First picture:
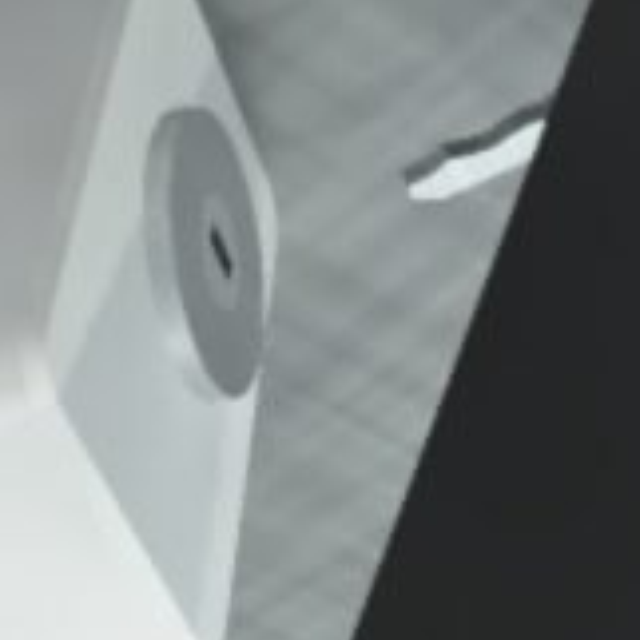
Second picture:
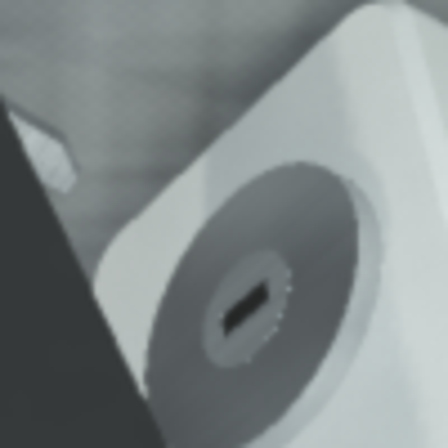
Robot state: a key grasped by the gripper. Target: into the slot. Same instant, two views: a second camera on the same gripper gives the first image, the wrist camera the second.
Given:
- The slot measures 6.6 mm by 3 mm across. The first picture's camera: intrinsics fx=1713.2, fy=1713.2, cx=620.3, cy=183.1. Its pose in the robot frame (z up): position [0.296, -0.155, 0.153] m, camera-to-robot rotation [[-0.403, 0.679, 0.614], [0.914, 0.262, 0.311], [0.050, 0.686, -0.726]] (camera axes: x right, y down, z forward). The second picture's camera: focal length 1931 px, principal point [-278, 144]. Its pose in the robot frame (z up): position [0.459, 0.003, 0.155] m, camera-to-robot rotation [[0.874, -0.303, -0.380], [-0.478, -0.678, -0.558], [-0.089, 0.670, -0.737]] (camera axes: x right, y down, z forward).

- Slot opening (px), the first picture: [220, 252]
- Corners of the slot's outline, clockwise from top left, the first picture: [213, 220], [231, 263], [228, 283], [209, 240]
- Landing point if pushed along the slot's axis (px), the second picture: [236, 262]
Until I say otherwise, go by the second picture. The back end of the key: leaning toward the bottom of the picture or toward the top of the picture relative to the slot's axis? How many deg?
5 degrees up
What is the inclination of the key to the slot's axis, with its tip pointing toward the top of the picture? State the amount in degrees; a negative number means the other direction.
-5
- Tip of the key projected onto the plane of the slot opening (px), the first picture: [227, 209]
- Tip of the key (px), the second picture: [73, 180]
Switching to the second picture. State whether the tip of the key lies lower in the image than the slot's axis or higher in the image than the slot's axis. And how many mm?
3.6 mm higher
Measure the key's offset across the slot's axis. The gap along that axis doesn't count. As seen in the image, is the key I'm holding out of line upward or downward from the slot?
upward
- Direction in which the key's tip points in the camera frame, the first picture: [-0.91, 0.42, -0.08]
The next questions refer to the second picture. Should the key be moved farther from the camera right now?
No
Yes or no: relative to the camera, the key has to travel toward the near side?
Yes
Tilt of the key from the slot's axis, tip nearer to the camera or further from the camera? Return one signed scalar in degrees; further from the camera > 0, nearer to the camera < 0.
-18
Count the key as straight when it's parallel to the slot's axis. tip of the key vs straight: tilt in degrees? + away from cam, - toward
-18°
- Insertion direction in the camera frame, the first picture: [-0.99, 0.14, 0.06]
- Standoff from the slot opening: 19.7 mm
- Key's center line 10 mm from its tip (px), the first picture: [492, 145]
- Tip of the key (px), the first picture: [407, 184]
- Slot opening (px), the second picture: [245, 308]
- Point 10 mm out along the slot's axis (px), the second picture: [161, 266]
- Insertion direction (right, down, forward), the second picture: [0.87, 0.42, 0.27]
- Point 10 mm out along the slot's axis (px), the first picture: [314, 239]
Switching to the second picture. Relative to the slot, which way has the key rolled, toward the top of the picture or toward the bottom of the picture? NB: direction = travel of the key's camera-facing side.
Up
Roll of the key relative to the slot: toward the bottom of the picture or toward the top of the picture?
Up
